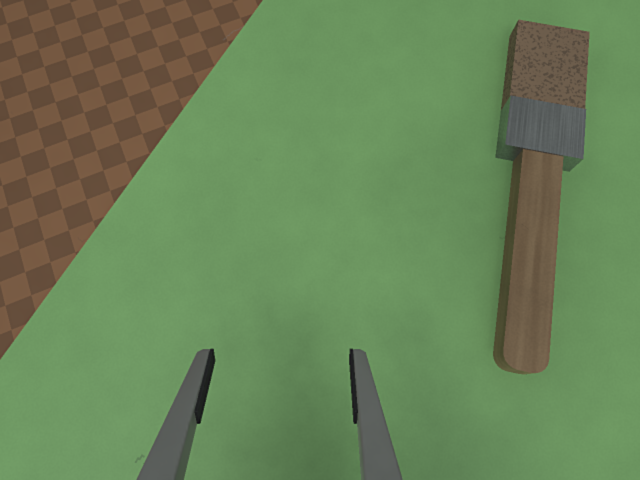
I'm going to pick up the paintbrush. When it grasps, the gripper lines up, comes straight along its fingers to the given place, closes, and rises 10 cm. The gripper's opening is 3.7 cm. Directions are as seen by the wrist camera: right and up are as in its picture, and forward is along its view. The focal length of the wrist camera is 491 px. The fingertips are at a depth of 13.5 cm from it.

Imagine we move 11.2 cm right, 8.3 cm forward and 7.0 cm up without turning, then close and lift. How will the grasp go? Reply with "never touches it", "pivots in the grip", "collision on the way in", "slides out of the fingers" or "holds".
slides out of the fingers

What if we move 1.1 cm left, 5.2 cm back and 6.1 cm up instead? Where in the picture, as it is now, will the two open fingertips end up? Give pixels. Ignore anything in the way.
(83, 67) and (302, 68)

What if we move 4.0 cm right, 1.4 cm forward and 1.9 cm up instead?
(356, 279) and (478, 279)

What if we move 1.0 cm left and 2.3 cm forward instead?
(200, 337) and (315, 337)
